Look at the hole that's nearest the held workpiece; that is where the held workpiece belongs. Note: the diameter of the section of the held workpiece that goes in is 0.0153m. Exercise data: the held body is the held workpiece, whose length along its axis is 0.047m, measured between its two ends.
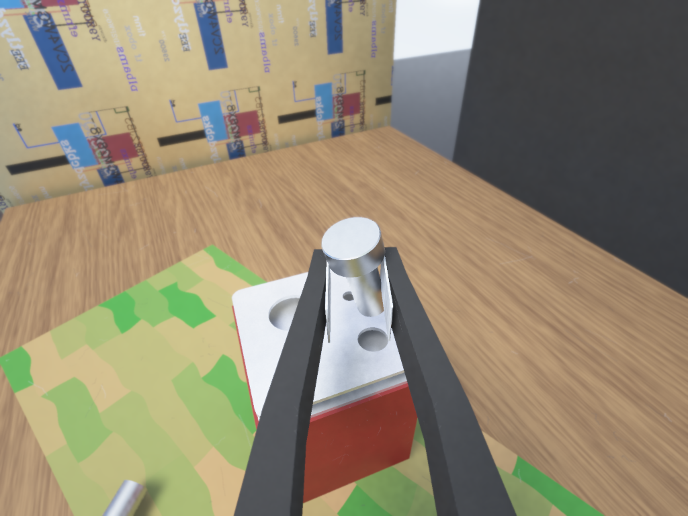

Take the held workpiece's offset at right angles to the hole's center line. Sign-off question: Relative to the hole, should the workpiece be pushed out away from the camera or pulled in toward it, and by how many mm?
In toward the camera, 9.6 mm

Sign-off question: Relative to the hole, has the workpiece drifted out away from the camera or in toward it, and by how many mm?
Out away from the camera, 9.6 mm

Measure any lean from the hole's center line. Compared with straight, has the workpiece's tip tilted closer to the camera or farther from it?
Farther from the camera.

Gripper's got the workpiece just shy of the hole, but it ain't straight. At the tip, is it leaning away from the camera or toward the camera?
Away

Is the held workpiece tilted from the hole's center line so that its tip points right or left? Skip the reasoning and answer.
right

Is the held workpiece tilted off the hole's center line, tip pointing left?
no
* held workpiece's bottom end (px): (372, 304)
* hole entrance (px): (372, 339)
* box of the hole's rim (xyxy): [357, 327, 388, 351]
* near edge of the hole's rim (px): (372, 351)
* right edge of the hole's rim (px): (388, 339)
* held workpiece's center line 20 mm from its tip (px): (363, 278)
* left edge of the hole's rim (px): (357, 338)
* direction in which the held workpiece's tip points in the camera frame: [0.24, 0.67, 0.70]
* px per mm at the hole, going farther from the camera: 1.5
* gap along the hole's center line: 15.5 mm
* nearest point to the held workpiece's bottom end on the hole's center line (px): (373, 318)
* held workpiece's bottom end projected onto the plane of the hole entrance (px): (371, 324)
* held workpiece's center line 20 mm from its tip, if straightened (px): (373, 274)
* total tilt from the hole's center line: 14 deg
